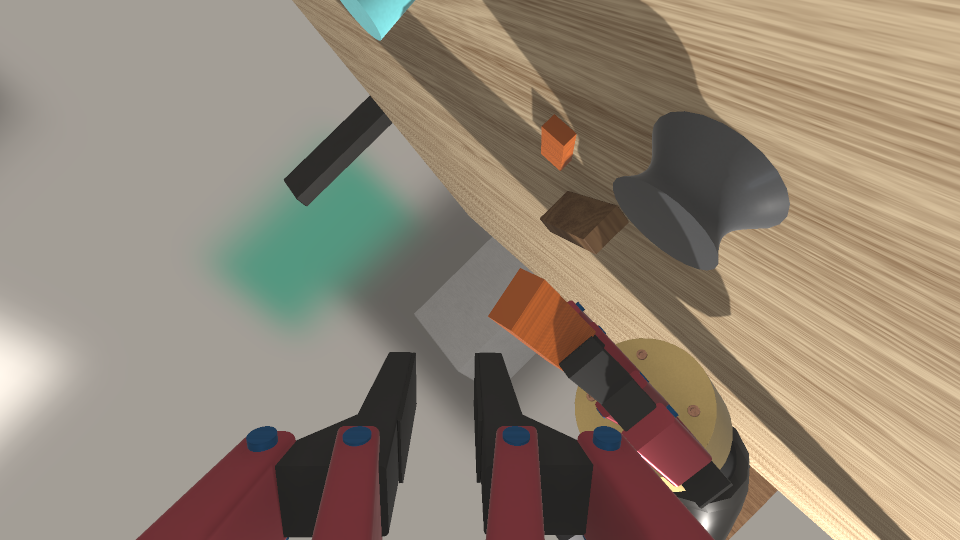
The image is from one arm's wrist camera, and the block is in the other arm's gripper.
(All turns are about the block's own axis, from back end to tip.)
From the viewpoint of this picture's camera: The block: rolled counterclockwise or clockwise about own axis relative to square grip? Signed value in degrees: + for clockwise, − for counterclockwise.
-19.4
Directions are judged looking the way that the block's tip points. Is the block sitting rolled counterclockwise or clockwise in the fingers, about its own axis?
clockwise
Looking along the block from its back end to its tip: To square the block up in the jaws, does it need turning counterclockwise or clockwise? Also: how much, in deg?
19.4° counterclockwise
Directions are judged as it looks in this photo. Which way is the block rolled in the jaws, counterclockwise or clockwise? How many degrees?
19.4° counterclockwise
